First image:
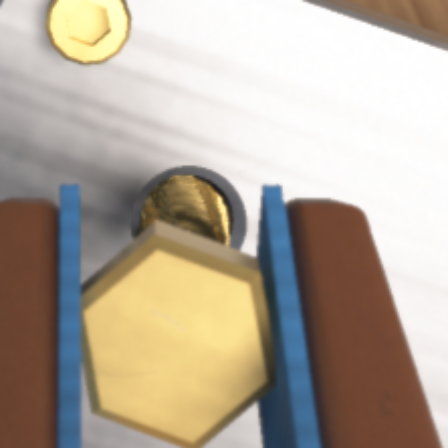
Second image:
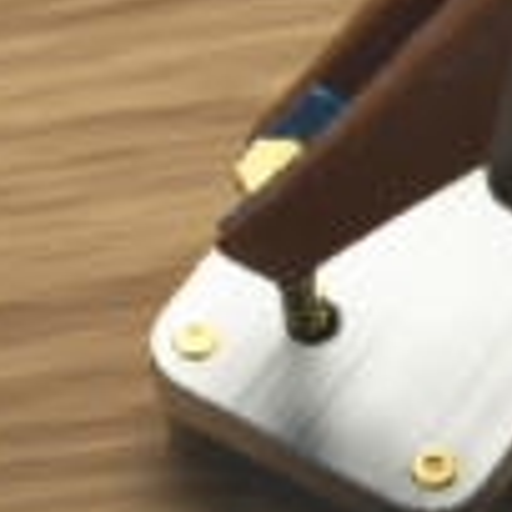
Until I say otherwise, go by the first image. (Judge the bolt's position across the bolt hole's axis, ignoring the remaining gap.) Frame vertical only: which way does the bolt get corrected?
Toward the bottom
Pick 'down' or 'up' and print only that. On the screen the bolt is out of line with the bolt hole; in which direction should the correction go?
down
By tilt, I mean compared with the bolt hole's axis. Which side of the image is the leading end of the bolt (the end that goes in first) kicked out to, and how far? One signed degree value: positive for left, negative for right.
-4°
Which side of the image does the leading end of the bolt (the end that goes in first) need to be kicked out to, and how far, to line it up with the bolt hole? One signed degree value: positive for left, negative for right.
4°
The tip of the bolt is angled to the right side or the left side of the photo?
It is angled to the right side.
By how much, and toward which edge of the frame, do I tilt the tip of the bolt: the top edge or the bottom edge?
5° toward the top edge
